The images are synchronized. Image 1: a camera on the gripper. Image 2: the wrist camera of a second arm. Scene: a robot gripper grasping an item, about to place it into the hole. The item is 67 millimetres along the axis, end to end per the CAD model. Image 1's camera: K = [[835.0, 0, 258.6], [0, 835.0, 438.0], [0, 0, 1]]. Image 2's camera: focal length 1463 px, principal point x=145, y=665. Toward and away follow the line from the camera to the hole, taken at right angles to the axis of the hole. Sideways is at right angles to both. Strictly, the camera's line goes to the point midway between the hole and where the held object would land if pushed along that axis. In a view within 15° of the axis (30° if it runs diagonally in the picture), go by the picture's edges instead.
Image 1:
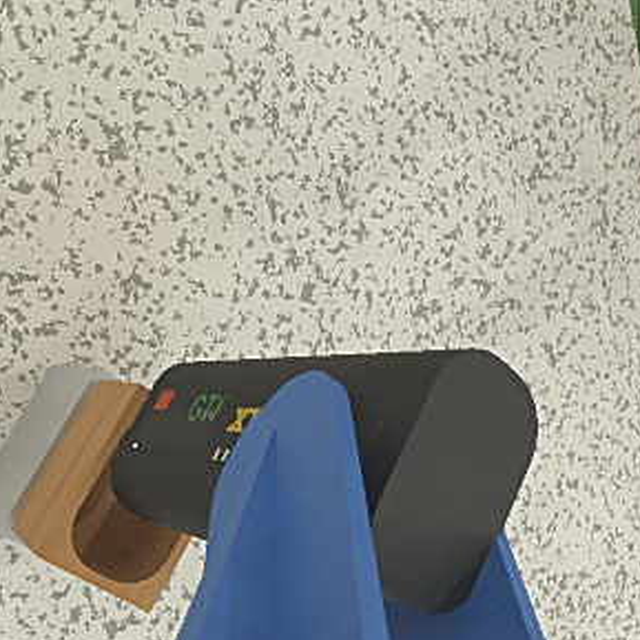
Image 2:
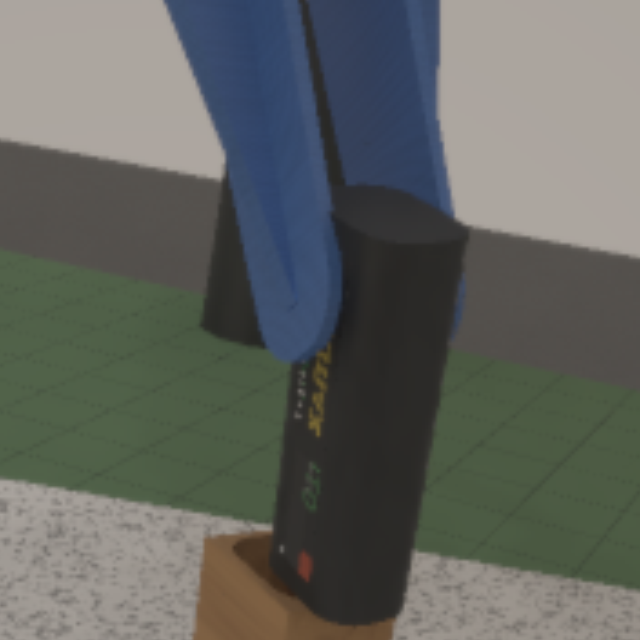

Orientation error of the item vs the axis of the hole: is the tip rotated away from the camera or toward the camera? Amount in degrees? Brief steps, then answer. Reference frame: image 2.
If it were straight, the item would be seen about 66° from end-on
It's seen about 59° from end-on
Its rear end leans 66 - 59 = 7° toward the camera, so its tip points away from the camera
=> Away, 7°
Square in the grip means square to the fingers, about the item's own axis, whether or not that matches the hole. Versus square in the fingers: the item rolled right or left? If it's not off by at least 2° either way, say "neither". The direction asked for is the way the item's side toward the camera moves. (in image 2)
neither
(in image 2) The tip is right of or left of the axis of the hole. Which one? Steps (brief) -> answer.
Tip at x=334, y=582, hole at x=298, y=566
Gap along the axis ≈ 1.7 mm
Pushed straight in, it lands at x=333, y=591
Its miss has a component of 38.0 px right
Scale that way ≈ 5.46 px/mm
Offset = 38.0 / 5.46 = 7.0 mm
=> Right
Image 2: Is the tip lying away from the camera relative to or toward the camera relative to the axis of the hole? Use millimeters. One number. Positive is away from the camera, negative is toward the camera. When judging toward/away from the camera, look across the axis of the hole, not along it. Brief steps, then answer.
Image 2: tip at x=334, y=582, hole at x=298, y=566
Image 1: tip at x=176, y=443, hole at x=144, y=500
Let g be the gap along the axis, d the offset away from image 2's camera, and s the offset to the right in image 2
s ≈ 7.0 mm
In image 2 it looks -2.0 mm out along the axis: 0.92 g + 0.4 d - 0.01 s = -2.0
In image 1 it looks -11.3 mm across the axis (down is positive): 0.81 d - 0.59 s = -11.3
Solving: g = 1.8 mm, d = -8.9 mm
=> -8.9
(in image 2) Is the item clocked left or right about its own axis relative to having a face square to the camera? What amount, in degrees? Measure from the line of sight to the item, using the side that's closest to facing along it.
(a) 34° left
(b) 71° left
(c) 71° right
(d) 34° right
d
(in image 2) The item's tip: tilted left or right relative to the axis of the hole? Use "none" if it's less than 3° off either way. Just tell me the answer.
none
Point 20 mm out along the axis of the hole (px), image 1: x=185, y=521
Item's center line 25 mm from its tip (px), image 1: x=252, y=453
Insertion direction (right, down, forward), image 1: [-0.44, -0.09, 0.89]
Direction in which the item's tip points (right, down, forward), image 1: [-0.54, -0.05, 0.84]
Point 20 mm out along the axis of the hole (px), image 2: x=313, y=465
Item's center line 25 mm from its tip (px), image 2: x=352, y=457
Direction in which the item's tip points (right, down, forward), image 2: [-0.05, 0.82, 0.57]
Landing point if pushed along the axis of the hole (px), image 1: x=172, y=442
